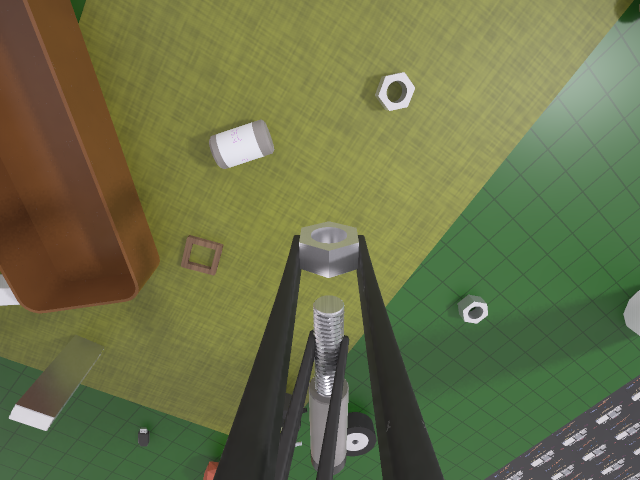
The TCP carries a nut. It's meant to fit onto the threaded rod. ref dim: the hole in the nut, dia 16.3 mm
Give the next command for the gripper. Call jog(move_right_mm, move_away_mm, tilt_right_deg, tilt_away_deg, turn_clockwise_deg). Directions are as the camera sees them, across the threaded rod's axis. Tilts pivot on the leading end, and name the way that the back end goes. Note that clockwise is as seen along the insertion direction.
jog(0.0, 0.0, 0, 0, 0)
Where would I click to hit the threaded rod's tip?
(328, 304)
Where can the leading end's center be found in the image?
(328, 261)
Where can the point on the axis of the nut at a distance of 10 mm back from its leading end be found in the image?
(328, 241)
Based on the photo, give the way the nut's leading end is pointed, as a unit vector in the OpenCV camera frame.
[0.01, 0.89, 0.46]
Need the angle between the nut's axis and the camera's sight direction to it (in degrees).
59°
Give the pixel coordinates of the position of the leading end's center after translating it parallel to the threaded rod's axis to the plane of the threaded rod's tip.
(328, 304)
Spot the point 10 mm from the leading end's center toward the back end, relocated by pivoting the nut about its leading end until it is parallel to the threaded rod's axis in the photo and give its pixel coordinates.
(328, 241)
